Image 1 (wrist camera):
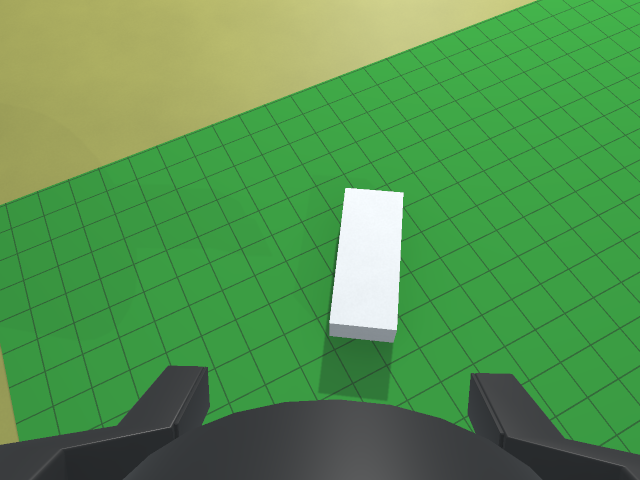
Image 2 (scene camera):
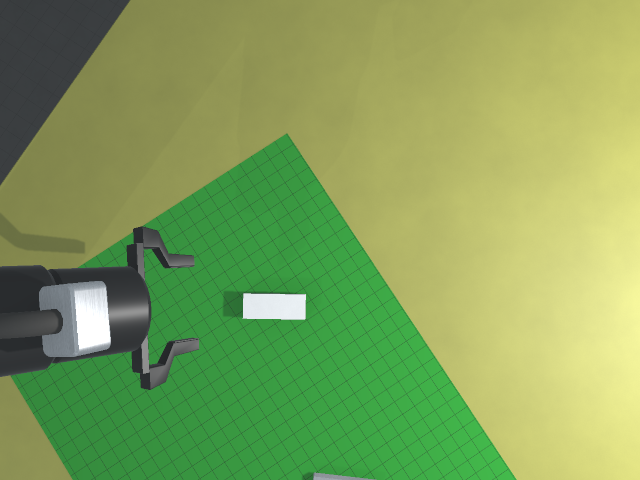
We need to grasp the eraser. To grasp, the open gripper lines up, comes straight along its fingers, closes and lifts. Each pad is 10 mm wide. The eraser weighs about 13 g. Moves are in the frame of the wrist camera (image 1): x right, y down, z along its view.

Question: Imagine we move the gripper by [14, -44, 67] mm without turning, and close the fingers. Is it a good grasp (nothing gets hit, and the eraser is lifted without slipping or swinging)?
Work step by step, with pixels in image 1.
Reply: Open fingertips: [289, 209] and [454, 211]
Their height above the table: 24 mm
Way in: clear.
Between the pads: nothing. They close 12 mm short of it.
Answer: No
